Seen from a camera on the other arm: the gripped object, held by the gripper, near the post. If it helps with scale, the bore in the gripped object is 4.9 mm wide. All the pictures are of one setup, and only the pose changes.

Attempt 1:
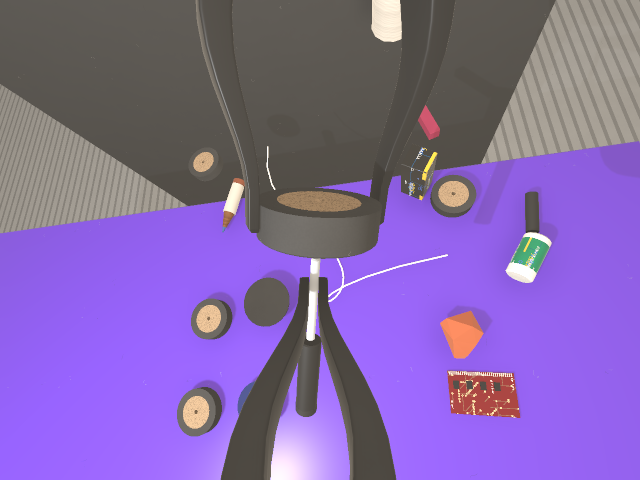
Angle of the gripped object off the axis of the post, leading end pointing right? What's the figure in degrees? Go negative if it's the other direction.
0.4
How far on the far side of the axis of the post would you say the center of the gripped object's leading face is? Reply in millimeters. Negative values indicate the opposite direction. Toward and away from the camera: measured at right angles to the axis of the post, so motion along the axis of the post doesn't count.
-0.1
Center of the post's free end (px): [315, 258]
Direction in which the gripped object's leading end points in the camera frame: [-0.06, 0.94, 0.34]

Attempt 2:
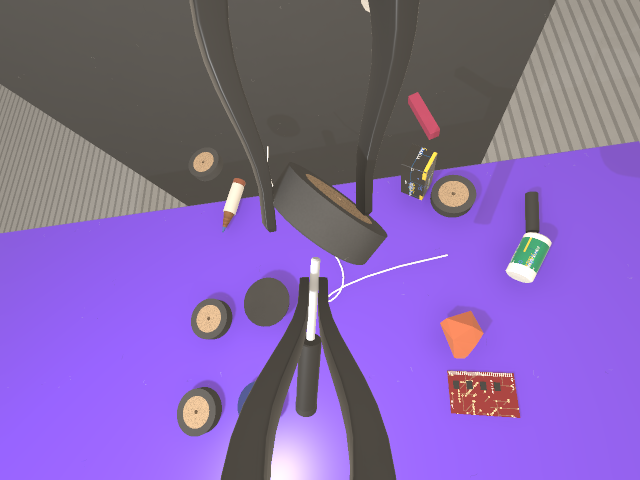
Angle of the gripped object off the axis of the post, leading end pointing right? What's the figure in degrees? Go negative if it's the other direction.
-32.1
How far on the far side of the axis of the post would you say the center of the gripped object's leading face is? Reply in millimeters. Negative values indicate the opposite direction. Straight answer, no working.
3.0
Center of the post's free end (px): [315, 258]
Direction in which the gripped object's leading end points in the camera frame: [-0.59, 0.77, 0.24]

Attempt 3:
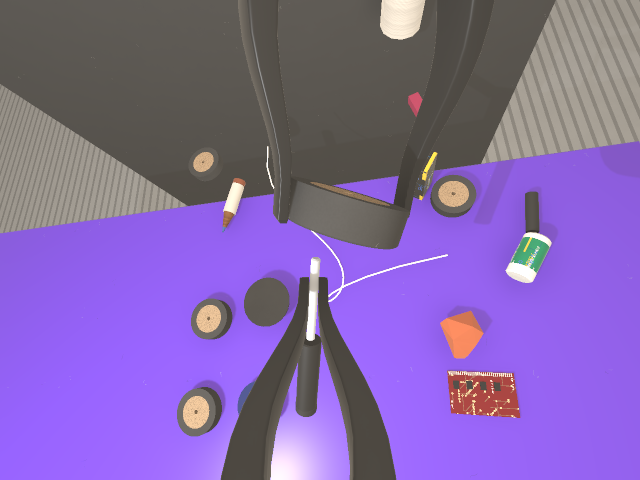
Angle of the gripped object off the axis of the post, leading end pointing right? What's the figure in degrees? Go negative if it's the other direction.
-11.8
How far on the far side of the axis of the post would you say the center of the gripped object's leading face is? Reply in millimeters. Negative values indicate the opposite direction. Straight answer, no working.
1.7
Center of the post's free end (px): [315, 258]
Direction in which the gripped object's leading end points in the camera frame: [-0.27, 0.94, 0.21]

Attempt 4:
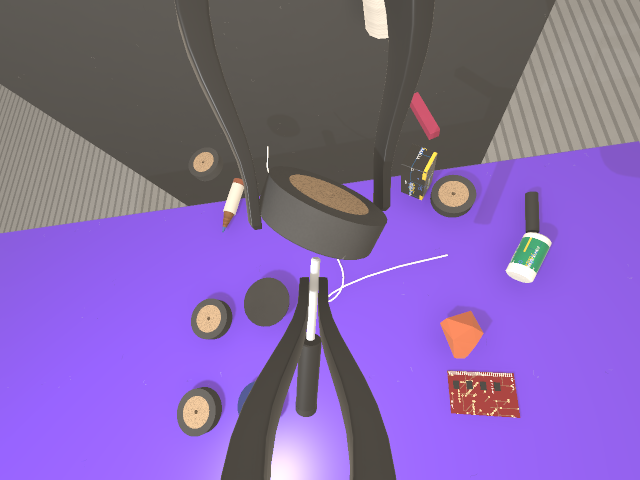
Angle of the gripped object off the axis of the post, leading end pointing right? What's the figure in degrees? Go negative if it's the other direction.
-18.7
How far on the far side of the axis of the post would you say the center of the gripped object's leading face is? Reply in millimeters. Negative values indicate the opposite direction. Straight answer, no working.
-0.4
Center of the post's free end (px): [315, 258]
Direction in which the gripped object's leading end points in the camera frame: [-0.38, 0.84, 0.38]

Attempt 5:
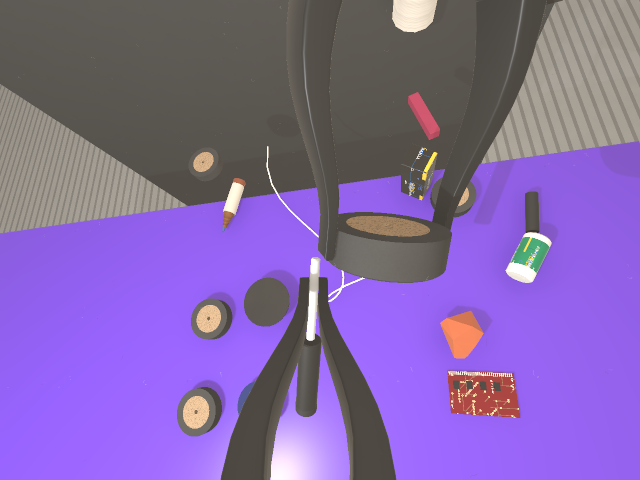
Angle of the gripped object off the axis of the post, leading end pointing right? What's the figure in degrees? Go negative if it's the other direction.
0.8
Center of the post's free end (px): [315, 258]
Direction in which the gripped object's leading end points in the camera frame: [-0.06, 0.96, 0.28]

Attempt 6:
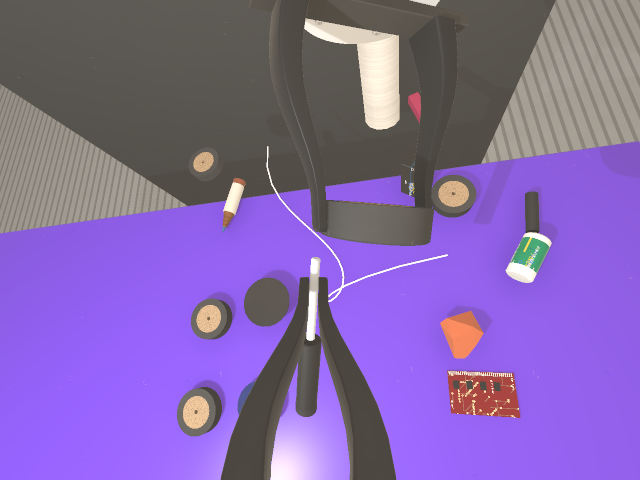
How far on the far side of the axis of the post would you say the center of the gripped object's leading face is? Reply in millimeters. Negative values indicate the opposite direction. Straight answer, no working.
16.8
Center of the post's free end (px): [315, 258]
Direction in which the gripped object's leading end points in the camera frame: [-0.07, 0.99, 0.13]

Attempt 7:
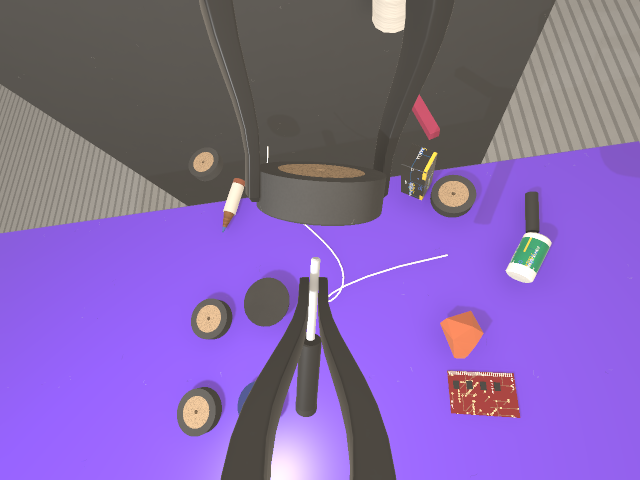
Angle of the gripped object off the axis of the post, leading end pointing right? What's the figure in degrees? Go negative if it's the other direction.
0.0
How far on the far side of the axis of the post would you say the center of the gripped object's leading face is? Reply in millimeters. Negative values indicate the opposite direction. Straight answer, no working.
0.0
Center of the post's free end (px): [315, 258]
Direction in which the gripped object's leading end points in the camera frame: [-0.06, 0.94, 0.34]

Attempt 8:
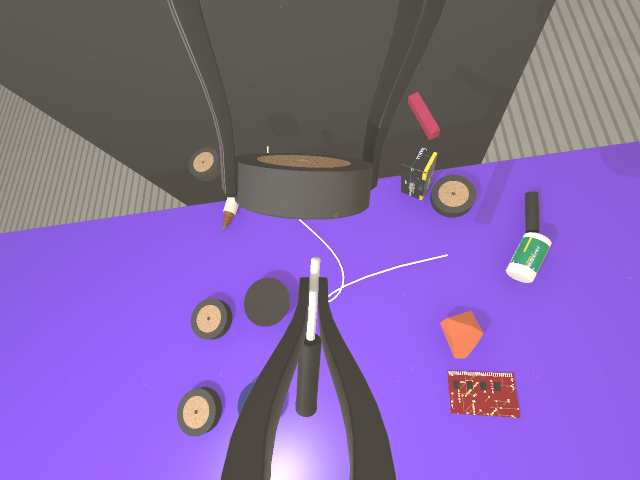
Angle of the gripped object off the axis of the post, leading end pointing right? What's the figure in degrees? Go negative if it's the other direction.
0.6
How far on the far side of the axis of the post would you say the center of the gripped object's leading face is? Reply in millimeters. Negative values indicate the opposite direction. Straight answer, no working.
-7.8
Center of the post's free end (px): [315, 258]
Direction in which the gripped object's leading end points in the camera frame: [-0.05, 0.94, 0.34]
